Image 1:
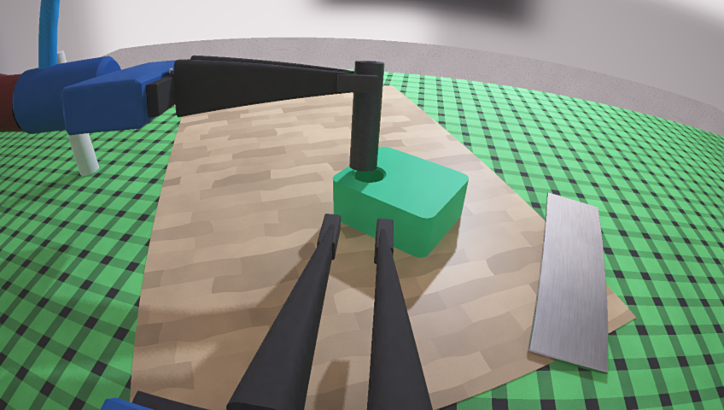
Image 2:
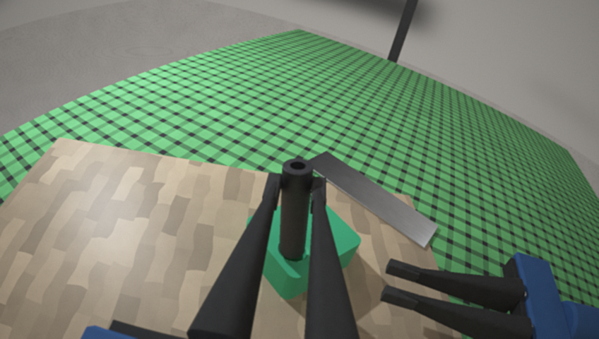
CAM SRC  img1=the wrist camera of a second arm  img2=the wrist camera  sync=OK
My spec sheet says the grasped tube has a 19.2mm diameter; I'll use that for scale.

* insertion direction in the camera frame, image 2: [-0.22, 0.78, 0.58]
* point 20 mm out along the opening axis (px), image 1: (370, 147)
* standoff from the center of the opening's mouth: 4.8 mm
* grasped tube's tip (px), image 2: (292, 249)
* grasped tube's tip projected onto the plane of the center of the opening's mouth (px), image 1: (362, 172)
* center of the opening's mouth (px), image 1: (369, 173)

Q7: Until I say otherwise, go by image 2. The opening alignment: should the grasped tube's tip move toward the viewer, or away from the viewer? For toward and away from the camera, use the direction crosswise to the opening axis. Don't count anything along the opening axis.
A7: away

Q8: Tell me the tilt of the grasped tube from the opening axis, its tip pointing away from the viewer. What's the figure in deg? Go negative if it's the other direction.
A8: -2

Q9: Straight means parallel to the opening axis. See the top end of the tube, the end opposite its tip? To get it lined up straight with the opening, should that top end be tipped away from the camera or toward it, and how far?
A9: Toward the camera, 2 degrees.

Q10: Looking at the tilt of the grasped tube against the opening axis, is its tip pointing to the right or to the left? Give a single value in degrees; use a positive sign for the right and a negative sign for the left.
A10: 10

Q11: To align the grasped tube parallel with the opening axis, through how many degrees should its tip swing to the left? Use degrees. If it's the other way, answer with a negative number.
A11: 10
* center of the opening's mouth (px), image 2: (293, 249)
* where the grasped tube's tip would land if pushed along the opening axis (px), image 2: (290, 252)
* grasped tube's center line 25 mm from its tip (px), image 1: (365, 131)
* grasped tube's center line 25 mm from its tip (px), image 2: (293, 224)
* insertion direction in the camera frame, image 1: [-0.02, 0.81, 0.58]
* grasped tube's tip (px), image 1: (363, 166)
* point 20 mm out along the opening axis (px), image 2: (299, 232)
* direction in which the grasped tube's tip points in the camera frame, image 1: [-0.06, 0.90, 0.43]

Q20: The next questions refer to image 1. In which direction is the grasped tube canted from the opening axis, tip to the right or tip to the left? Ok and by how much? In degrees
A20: 2° left

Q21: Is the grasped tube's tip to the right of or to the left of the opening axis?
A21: left

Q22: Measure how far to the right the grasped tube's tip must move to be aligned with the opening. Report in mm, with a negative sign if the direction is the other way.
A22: 4.3
